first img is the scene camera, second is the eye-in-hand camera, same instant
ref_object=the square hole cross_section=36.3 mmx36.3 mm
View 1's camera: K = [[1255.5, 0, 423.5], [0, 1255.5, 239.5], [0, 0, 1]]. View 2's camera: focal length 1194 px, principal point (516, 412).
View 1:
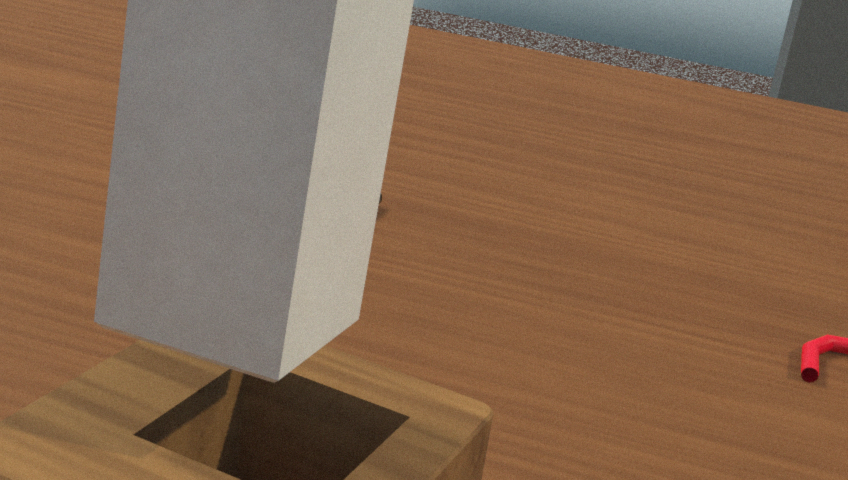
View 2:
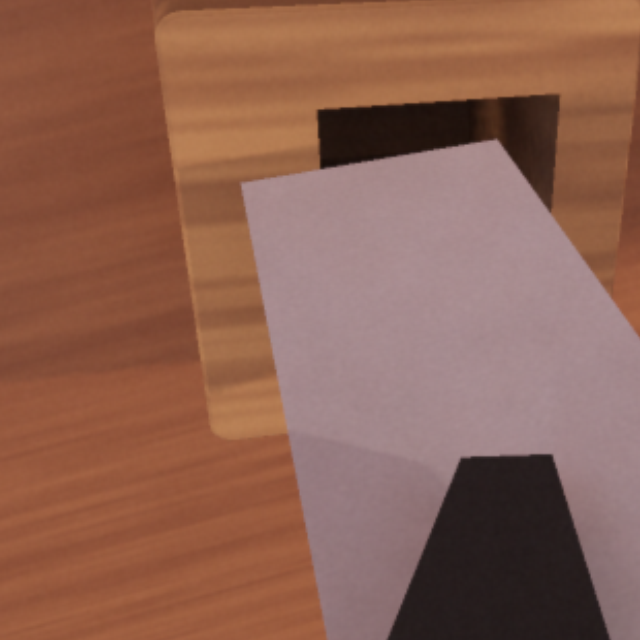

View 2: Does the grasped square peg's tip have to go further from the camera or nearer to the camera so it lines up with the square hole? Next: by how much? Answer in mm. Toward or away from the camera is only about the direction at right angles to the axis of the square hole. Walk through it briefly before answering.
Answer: View 2: tip at (387, 273), square hole at (440, 211)
View 1: tip at (232, 326), square hole at (277, 425)
Let g be the gap along the axis, d the offset away from view 2's camera, and s the offset to the right in view 2
s ≈ -10.7 mm
In view 2 it looks 5.0 mm out along the axis: 0.52 g + 0.85 d + 0.05 s = 5.0
In view 1 it looks 16.8 mm out along the axis: 0.85 g - 0.52 d - 0.1 s = 16.8
Solving: g = 16.4 mm, d = -3.5 mm
Answer: 3.5 mm further
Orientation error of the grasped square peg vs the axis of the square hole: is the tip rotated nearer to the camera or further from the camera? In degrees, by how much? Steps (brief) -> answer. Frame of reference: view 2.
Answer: Tip at (387, 273)
30 mm back along its center line: (428, 378)
If it were straight, that would be at (430, 399)
The difference has a component of 19.0 px nearer to the camera
At about 6.31 px/mm, that's 19.0 / 6.31 = 3.0 mm
Its back end leans asin(3.0 / 30) = 6° that way, so its tip points further from the camera
Answer: 6° further
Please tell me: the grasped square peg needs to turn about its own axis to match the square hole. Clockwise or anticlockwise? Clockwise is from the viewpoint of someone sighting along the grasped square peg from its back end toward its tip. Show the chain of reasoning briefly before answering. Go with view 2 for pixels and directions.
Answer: Across its tip, its midline runs from (273, 294) to (497, 252)
Matched to the square hole, that would run from (272, 284) to (497, 262)
So it's rolled about 6° anticlockwise
Answer: clockwise
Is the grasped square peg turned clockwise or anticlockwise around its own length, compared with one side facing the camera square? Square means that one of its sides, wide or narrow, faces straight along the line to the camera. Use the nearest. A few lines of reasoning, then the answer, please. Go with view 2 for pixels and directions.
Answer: Across its tip, its midline runs from (273, 294) to (497, 252)
Square to the camera, that would run from (280, 314) to (493, 232)
So it's rolled about 12° clockwise
Answer: clockwise
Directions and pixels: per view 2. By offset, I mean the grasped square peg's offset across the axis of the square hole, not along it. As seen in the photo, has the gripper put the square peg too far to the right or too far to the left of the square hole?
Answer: It has put it too far to the left.
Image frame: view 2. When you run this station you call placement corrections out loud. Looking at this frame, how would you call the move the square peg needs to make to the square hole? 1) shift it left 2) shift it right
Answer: 2
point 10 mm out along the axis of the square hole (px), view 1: (282, 377)
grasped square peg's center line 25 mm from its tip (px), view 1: (250, 194)
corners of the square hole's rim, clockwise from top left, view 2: (316, 109), (560, 93), (545, 297), (329, 320)
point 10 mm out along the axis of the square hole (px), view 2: (454, 243)
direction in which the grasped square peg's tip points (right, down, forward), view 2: [-0.26, -0.53, 0.81]
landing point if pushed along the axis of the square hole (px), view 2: (368, 217)
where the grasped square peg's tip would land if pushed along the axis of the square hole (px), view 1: (225, 405)
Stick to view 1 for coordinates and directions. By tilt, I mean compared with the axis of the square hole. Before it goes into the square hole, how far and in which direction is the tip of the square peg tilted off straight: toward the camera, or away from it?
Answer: 5° toward the camera
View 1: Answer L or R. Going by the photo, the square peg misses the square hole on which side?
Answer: L
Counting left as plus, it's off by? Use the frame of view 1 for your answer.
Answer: 9.7 mm
